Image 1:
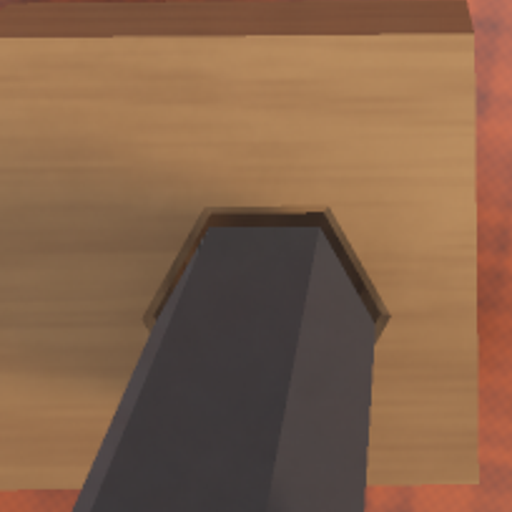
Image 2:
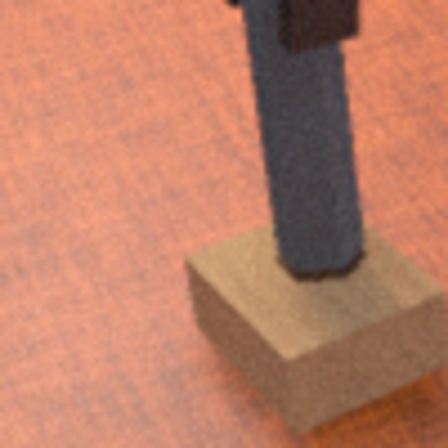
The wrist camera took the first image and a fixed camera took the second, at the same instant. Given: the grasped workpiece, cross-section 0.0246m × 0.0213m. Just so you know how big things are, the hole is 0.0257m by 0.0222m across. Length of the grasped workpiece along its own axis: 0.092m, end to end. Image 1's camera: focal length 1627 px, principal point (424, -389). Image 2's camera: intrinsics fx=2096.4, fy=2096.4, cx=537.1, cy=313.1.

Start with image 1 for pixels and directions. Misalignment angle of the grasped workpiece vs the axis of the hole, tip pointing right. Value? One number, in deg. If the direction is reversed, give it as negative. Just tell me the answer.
0
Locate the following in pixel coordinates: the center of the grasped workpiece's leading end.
(264, 326)
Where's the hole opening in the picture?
(266, 317)
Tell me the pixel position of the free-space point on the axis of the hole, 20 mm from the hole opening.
(249, 388)
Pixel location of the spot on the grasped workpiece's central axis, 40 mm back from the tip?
(222, 493)
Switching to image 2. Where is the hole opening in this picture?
(322, 255)
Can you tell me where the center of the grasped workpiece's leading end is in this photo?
(321, 247)
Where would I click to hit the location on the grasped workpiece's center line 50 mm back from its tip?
(300, 91)
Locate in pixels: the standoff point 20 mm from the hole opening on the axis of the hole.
(314, 195)
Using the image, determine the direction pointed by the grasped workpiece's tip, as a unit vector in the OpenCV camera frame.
[0.04, 0.79, 0.61]
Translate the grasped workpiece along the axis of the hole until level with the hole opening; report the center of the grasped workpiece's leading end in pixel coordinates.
(322, 255)
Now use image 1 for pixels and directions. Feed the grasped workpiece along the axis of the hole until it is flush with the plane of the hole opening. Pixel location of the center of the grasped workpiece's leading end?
(266, 317)
